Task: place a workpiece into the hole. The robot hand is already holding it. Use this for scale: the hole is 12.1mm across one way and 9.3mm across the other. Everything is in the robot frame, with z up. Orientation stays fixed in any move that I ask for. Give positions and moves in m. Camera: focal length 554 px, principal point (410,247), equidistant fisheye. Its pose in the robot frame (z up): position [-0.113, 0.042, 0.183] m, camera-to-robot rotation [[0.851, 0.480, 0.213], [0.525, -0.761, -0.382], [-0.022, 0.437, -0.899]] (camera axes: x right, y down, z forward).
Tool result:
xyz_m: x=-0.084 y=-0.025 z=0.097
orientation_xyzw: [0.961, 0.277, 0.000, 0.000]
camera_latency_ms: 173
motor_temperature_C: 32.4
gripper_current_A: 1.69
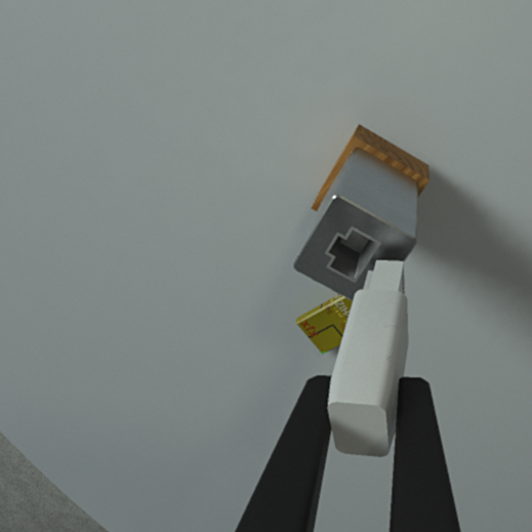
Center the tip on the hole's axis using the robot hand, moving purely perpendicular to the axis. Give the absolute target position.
x=-0.095 y=-0.026 z=0.097
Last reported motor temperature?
32.4 C
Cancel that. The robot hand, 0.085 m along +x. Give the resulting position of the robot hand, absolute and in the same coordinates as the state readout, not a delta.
x=0.001 y=-0.025 z=0.097
